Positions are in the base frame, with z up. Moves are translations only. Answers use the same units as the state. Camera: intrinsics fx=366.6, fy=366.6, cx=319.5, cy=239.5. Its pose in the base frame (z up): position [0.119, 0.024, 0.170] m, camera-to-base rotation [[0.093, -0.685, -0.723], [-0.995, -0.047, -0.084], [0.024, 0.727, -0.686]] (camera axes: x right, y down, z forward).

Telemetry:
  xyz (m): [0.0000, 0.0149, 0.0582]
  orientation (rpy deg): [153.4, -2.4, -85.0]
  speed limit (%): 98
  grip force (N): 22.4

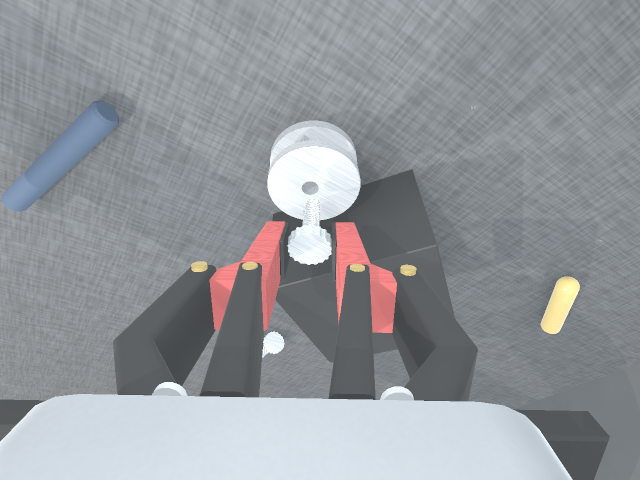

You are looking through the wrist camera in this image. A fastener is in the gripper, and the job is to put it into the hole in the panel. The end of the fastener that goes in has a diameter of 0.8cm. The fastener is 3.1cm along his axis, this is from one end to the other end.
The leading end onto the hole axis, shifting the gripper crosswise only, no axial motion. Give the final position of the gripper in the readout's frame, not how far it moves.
[0.0010, 0.0158, 0.0582]
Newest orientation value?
[153.4, -2.4, -85.0]
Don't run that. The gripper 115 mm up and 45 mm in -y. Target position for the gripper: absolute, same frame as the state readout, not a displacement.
[0.0000, -0.0301, 0.1732]
